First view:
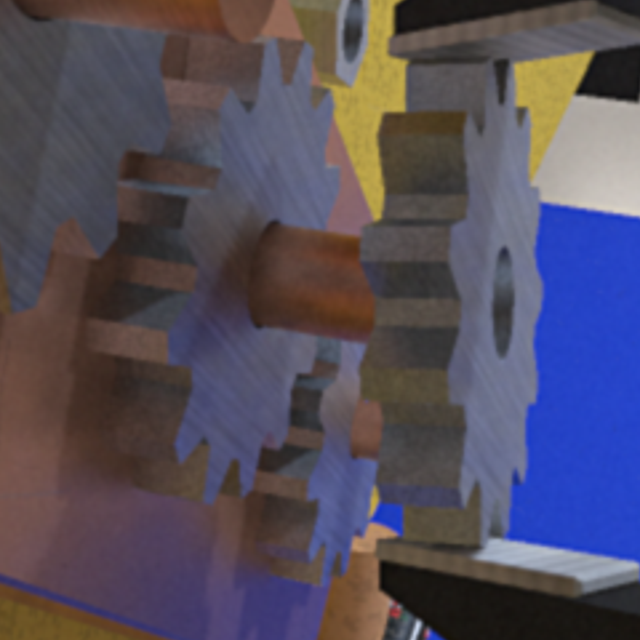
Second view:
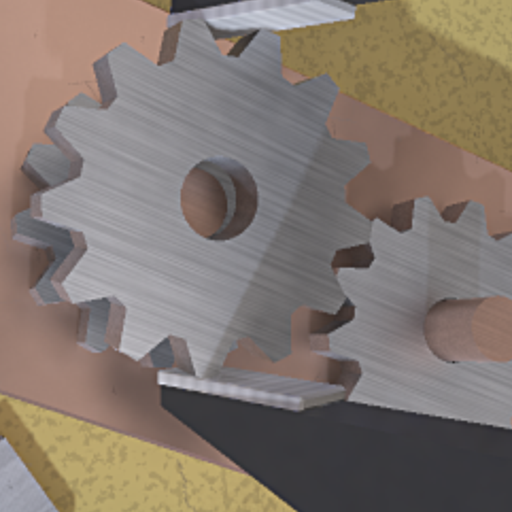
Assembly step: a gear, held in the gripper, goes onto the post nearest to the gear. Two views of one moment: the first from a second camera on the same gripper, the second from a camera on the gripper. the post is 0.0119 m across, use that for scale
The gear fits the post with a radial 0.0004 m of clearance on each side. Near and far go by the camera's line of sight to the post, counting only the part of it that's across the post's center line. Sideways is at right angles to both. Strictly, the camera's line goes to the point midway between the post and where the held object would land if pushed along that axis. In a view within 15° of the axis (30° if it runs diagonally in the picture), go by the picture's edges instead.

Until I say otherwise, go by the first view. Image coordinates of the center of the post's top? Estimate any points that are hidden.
(393, 295)

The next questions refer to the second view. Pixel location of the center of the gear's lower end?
(199, 199)

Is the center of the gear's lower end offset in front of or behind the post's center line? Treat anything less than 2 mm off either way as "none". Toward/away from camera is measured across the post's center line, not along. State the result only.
none

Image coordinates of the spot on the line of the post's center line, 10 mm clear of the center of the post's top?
(213, 193)

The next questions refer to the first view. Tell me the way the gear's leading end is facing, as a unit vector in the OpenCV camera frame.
[-0.97, -0.03, 0.25]

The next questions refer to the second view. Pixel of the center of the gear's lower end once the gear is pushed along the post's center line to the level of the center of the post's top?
(191, 203)

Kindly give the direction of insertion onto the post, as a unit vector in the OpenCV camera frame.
[-0.31, 0.13, 0.94]

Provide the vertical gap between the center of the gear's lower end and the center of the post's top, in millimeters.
4.2 mm

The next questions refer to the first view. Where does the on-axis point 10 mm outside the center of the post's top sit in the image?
(481, 310)

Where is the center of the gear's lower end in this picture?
(430, 301)

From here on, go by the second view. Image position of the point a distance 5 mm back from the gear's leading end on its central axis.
(211, 199)

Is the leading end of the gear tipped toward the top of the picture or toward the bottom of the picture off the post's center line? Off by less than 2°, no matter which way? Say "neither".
up

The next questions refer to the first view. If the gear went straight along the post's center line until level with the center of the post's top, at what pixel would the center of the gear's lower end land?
(393, 295)

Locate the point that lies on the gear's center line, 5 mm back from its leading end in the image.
(474, 302)

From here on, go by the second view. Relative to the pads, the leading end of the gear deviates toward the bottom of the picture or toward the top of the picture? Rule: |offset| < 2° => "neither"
neither

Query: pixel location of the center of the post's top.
(192, 203)

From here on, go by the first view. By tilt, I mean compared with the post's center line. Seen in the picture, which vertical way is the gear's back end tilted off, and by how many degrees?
Up, 8°

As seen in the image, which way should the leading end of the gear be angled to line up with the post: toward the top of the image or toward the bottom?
top
